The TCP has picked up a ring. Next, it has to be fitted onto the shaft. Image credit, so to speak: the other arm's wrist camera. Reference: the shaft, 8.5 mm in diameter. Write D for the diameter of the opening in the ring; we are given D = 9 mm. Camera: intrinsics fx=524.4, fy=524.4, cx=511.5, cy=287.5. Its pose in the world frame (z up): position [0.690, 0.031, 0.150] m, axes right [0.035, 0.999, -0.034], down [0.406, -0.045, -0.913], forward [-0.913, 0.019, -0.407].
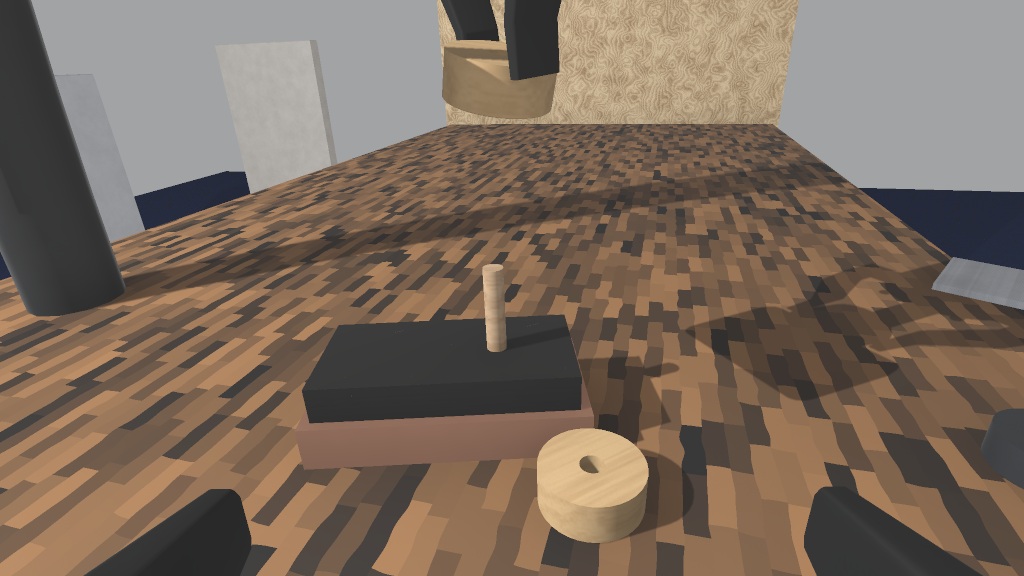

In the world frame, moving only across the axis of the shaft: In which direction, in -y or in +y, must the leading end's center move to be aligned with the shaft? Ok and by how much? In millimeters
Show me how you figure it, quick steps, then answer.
Move right ≈ -4.6 mm, along [-0.01, 1.00, 0.00]
Move away from the camera ≈ -1.3 mm, along [-1.00, -0.01, 0.00]
y: -4.6 × 1.0 + -1.3 × -0.01 = -4.6 mm
=> 4.6 mm -y

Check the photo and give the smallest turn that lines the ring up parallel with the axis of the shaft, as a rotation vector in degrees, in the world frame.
[9, -11, 0]

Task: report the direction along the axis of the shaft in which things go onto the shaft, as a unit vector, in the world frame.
[0.00, 0.00, -1.00]

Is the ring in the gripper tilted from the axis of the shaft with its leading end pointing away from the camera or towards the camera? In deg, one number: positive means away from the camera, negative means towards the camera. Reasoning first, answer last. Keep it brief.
If it were straight, the ring would be seen about 86° from end-on
It's seen about 75° from end-on
Its tail end leans 86 - 75 = 11° towards the camera, so its leading end points away from the camera
=> 11

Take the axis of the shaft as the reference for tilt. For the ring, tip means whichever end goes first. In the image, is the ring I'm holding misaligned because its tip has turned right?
No

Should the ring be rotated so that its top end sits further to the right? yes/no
no

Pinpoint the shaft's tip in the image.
(492, 267)

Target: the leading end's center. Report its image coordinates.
(497, 101)

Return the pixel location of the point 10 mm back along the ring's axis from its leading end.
(500, 72)

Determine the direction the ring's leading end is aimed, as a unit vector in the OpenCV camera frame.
[-0.12, 0.82, 0.57]

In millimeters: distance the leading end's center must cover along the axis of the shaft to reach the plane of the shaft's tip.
63.1 mm

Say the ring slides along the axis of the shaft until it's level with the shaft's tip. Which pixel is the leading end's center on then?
(504, 265)
